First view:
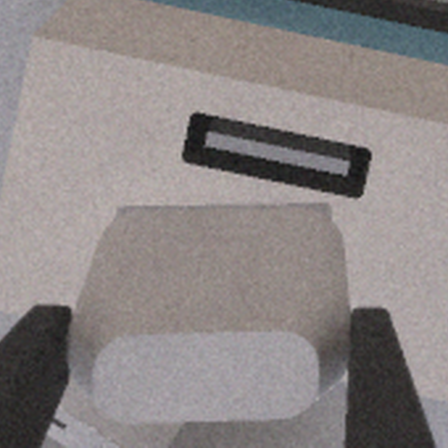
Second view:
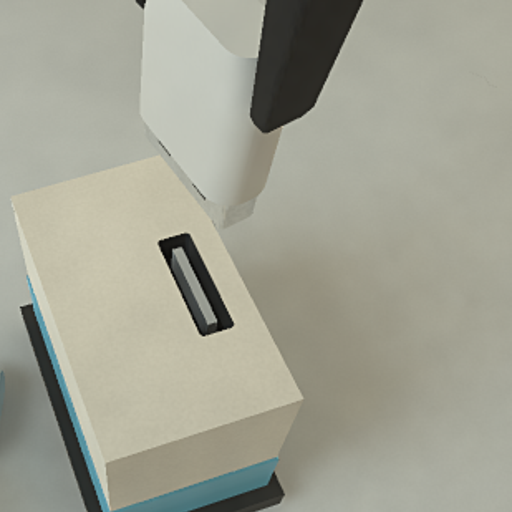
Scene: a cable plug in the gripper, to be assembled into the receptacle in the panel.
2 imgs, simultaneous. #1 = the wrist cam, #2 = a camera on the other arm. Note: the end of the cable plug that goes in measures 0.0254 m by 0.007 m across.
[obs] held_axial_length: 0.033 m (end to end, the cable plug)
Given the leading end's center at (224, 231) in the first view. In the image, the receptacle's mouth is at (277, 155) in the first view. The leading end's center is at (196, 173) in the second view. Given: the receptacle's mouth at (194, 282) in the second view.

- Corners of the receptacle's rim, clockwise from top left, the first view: (191, 110), (373, 149), (361, 200), (180, 162)
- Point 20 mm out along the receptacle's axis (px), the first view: (264, 213)
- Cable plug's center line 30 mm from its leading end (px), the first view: (209, 361)
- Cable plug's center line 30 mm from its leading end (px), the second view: (220, 24)
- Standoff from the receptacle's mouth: 27 mm
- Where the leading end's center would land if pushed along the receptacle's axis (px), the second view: (186, 267)
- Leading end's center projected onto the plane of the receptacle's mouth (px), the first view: (247, 150)
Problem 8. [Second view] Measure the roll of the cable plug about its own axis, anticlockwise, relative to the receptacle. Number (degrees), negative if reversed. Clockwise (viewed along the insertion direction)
12
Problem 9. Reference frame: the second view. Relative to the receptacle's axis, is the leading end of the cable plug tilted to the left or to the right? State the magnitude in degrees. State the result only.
Left, 2 degrees
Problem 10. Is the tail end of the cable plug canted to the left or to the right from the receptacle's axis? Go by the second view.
Right
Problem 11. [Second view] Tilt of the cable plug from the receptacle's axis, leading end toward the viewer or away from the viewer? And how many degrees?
Away, 3 degrees
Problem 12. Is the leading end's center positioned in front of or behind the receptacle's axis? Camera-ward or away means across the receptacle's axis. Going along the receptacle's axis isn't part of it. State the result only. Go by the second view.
Behind
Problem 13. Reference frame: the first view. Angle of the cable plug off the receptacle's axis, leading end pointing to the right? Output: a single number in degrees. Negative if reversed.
-4
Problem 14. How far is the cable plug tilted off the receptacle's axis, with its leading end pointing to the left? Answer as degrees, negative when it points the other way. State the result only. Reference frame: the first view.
4
